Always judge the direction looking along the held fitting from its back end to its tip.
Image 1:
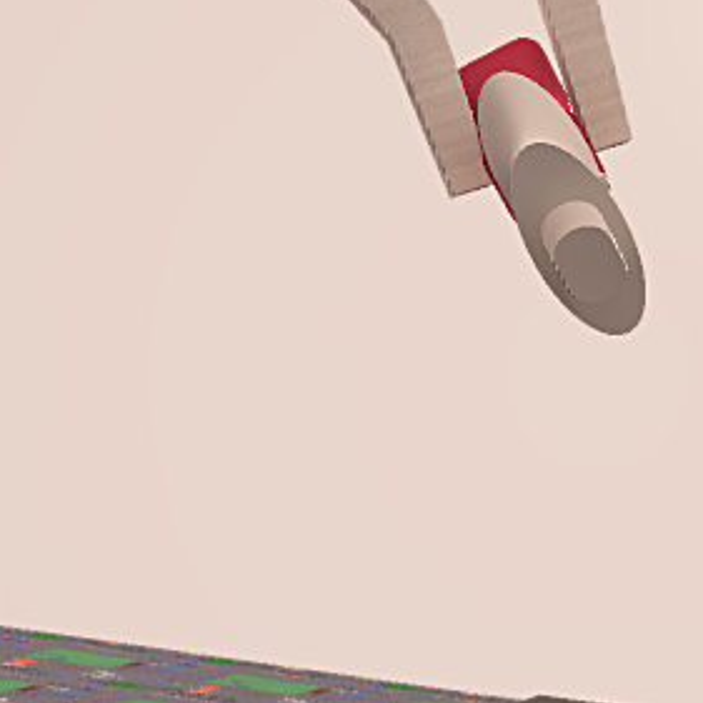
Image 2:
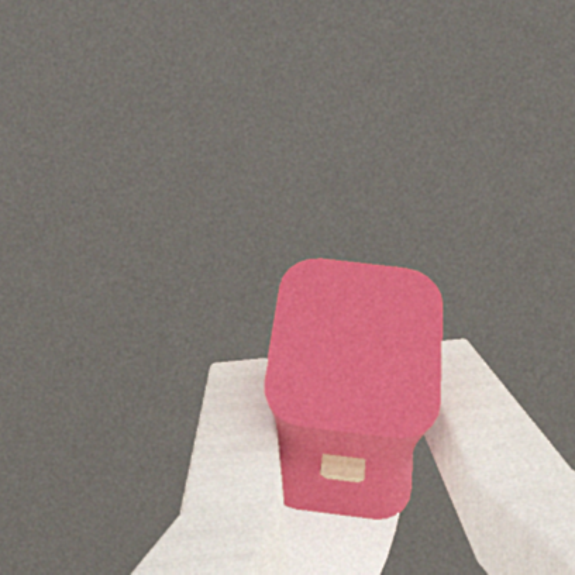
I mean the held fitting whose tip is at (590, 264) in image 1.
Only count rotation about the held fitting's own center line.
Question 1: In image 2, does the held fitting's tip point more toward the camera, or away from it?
away
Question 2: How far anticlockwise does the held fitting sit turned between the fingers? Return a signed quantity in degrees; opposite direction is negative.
-12.9
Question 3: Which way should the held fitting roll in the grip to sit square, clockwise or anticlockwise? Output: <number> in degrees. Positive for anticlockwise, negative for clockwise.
12.9
